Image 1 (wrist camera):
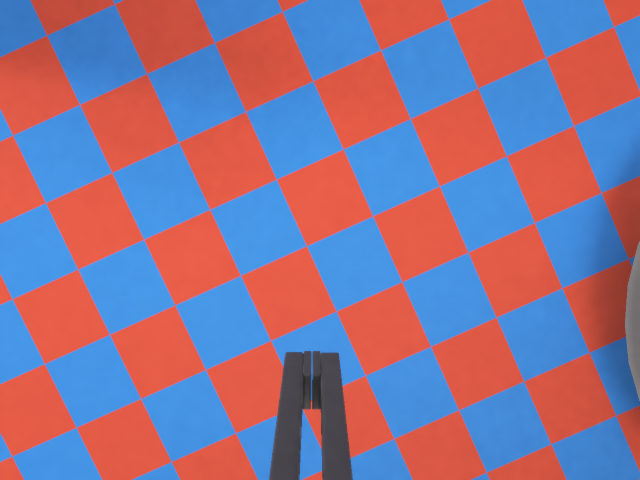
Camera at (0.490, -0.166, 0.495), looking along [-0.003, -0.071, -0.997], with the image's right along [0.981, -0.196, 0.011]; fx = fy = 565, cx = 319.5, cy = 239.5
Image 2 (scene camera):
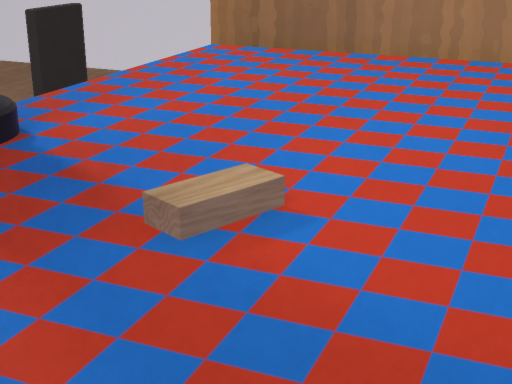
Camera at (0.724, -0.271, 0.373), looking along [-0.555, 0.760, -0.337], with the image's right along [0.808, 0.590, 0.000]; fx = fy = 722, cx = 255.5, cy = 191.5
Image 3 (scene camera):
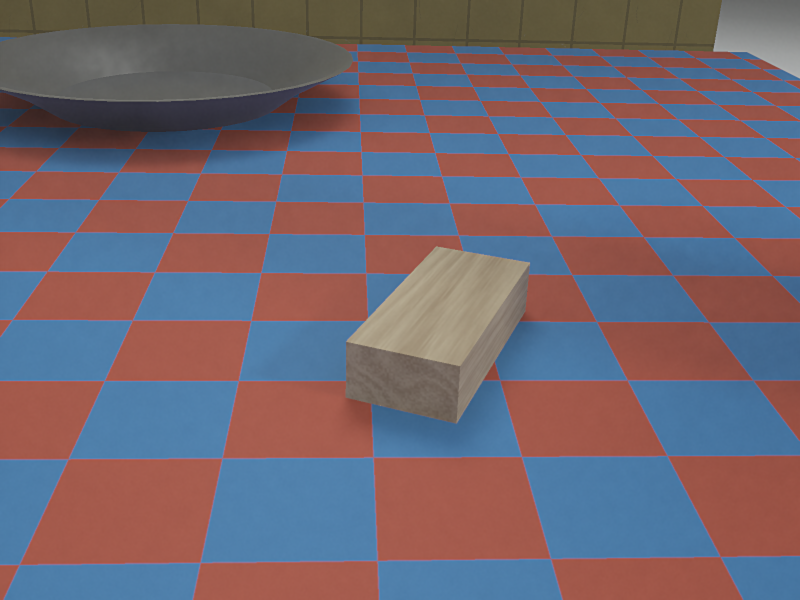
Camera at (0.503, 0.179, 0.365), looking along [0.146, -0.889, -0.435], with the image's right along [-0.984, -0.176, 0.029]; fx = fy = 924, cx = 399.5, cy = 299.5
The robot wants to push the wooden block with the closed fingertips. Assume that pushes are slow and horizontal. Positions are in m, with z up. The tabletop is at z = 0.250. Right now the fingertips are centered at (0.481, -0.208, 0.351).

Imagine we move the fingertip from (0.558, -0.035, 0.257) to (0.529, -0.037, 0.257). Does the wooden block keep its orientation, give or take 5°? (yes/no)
no
